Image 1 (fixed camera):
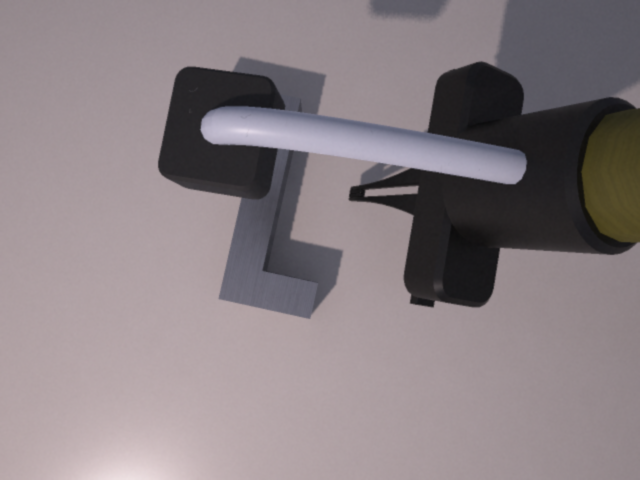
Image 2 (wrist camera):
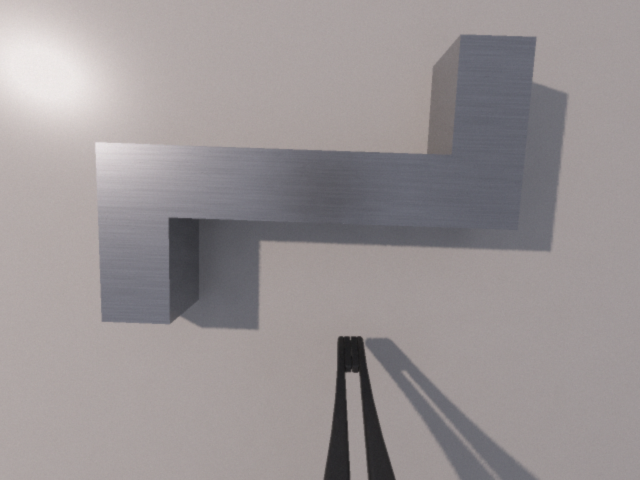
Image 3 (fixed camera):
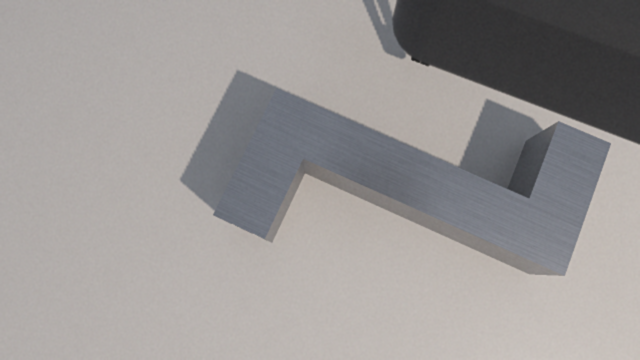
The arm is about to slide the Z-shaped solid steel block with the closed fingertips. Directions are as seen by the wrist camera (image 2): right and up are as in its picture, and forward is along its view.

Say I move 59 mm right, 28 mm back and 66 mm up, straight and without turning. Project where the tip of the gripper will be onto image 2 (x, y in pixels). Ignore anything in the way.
(538, 157)

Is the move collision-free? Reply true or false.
false

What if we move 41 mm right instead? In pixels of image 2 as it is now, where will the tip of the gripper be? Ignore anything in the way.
(452, 338)

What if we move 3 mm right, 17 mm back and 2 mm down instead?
(362, 356)

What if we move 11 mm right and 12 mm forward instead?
(373, 331)

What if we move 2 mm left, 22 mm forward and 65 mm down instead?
(342, 469)
